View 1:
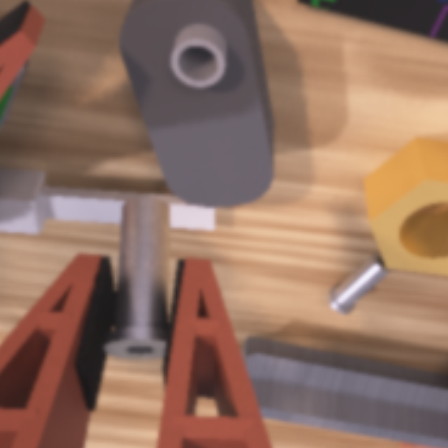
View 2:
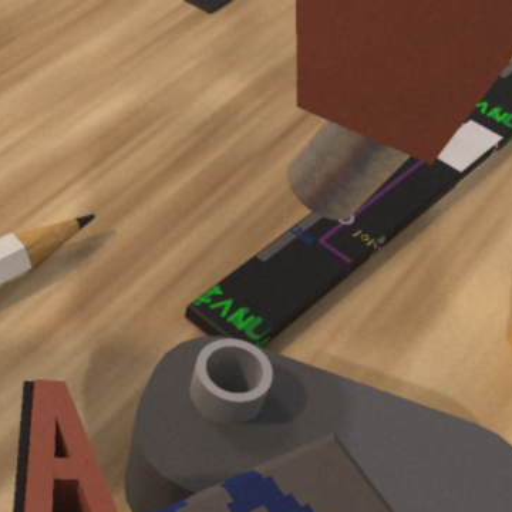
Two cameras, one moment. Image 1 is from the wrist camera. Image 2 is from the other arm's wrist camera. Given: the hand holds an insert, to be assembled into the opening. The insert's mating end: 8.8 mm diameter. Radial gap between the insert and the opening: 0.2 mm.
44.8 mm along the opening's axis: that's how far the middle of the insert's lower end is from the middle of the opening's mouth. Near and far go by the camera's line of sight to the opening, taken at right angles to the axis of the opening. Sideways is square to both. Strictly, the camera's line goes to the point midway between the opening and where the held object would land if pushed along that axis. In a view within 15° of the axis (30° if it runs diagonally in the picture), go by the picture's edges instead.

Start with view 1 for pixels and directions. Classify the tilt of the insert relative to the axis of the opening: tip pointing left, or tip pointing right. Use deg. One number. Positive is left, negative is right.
+9
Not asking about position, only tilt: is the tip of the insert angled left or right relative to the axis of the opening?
left
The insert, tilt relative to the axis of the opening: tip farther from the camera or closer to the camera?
closer
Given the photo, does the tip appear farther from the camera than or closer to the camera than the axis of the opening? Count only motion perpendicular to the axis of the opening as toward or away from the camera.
farther
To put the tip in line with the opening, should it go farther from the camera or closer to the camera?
closer
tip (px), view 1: [146, 208]
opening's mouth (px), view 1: [198, 63]
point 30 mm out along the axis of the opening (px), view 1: [182, 143]
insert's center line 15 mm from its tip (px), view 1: [143, 284]
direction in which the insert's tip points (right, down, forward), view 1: [-0.04, -0.89, 0.46]
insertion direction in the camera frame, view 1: [0.03, -0.71, 0.71]
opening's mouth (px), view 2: [234, 369]
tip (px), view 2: [322, 187]
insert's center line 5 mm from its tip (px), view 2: [349, 157]
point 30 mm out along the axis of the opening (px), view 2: [278, 238]
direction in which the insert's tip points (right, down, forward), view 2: [-0.32, 0.48, 0.82]
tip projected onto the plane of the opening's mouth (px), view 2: [242, 403]
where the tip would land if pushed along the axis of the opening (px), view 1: [177, 78]
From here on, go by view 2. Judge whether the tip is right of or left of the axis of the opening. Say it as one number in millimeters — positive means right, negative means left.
+3
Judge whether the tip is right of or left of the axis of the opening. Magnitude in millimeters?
3 mm right
